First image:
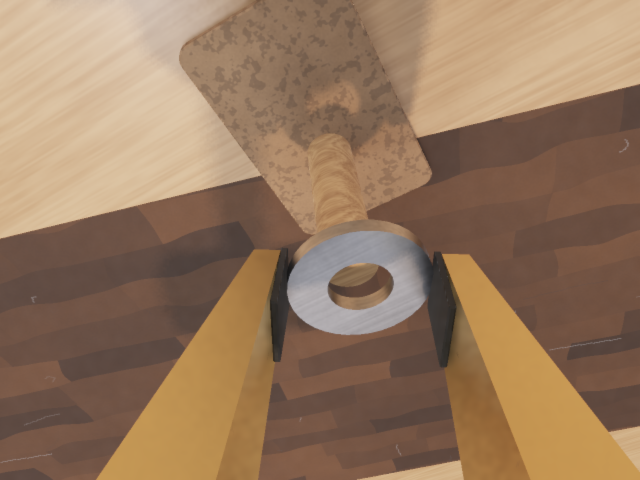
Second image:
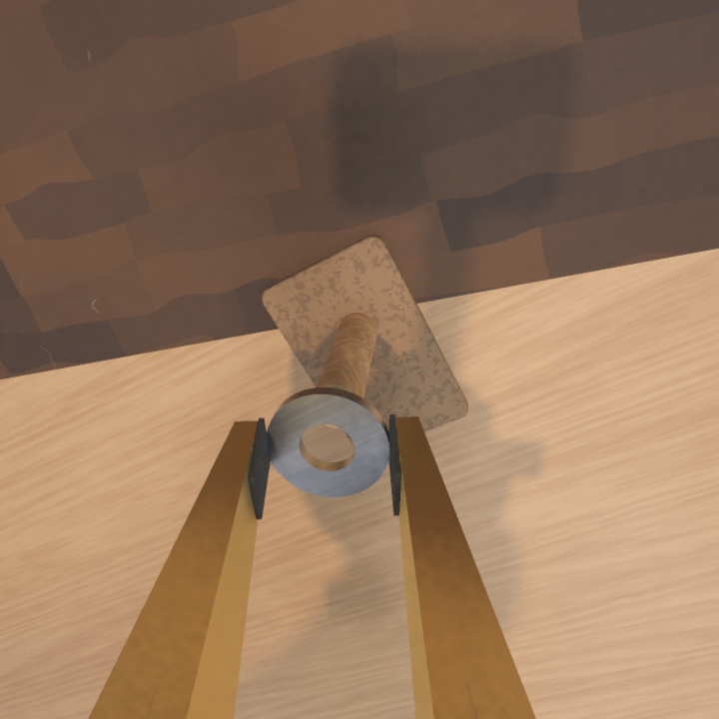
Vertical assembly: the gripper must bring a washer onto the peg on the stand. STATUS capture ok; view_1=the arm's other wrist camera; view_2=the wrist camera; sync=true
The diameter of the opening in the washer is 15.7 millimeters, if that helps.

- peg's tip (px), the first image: x=350, y=266
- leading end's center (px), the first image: x=358, y=275
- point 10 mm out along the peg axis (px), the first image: x=355, y=294
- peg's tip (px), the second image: x=335, y=406
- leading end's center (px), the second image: x=329, y=439
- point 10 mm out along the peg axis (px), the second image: x=330, y=425
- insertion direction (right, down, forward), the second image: [0.11, -0.44, 0.89]
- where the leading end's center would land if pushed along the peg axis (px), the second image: x=334, y=422
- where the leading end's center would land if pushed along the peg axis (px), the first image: x=353, y=250

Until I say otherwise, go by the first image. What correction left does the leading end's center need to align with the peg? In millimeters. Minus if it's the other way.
2

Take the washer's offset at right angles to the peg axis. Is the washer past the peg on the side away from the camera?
No

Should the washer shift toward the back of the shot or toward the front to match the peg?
Toward the back
